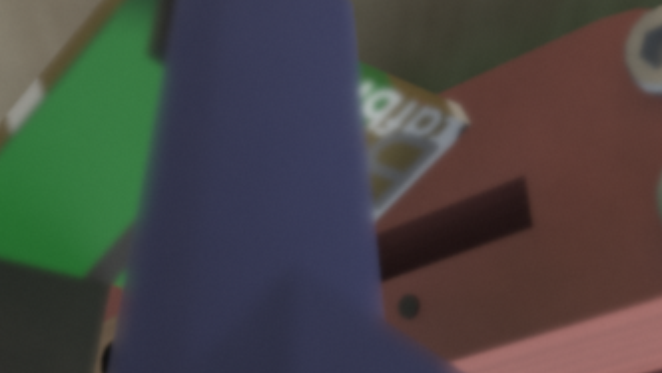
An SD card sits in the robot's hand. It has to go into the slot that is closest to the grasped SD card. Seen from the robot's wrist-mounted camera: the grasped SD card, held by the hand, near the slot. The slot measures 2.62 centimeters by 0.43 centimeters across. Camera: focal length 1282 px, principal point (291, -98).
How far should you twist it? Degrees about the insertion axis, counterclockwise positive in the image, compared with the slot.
-23

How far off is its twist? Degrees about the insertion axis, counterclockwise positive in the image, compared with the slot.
+23

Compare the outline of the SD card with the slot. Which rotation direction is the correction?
Clockwise

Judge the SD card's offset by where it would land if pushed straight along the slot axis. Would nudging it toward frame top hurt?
Yes

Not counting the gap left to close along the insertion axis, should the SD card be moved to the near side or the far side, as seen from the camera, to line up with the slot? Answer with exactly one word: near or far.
far
